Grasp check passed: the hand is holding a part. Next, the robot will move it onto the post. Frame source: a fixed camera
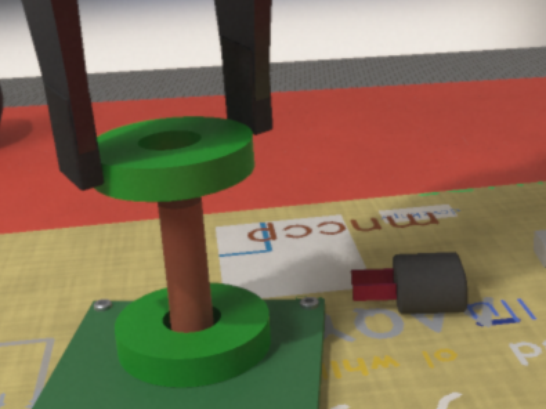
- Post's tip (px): (179, 195)
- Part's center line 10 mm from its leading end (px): (169, 142)
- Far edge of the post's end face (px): (178, 189)
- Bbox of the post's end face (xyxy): [162, 189, 195, 201]
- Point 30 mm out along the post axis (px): (169, 107)
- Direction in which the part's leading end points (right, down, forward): [0.07, 0.94, 0.33]
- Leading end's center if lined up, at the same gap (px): (176, 170)
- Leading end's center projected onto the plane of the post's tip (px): (175, 196)
